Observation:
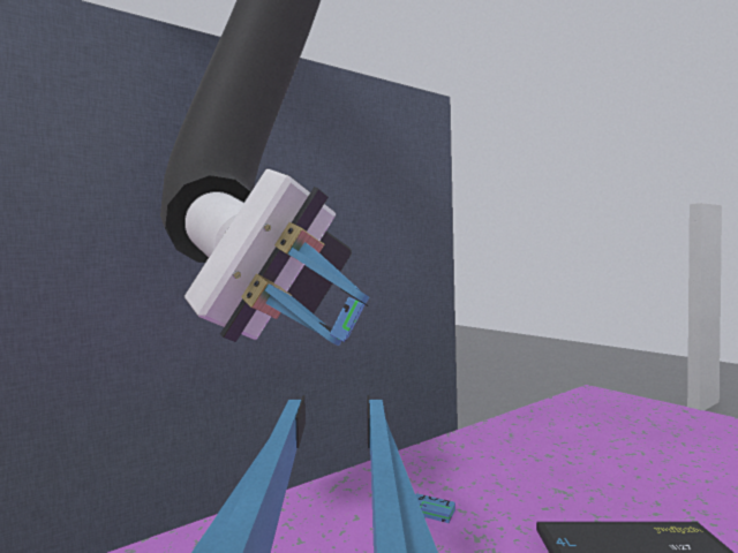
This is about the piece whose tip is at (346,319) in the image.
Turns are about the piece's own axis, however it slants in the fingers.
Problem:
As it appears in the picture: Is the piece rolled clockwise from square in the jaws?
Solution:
No
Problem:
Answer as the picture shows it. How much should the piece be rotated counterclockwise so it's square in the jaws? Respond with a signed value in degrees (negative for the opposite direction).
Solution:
-6
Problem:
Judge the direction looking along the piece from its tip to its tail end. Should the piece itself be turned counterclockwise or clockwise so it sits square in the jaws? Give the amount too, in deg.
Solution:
6 degrees clockwise
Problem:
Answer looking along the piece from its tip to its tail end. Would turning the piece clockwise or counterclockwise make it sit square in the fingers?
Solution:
Clockwise
